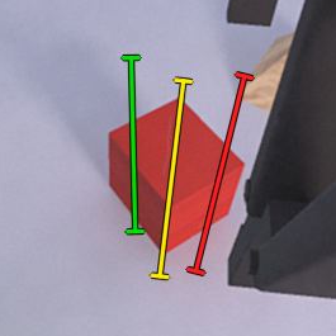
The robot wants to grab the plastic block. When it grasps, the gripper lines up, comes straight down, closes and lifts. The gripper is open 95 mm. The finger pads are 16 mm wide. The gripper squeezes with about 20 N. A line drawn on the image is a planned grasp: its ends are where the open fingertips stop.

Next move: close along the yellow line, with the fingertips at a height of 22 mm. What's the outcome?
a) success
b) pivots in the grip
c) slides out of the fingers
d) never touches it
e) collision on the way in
a
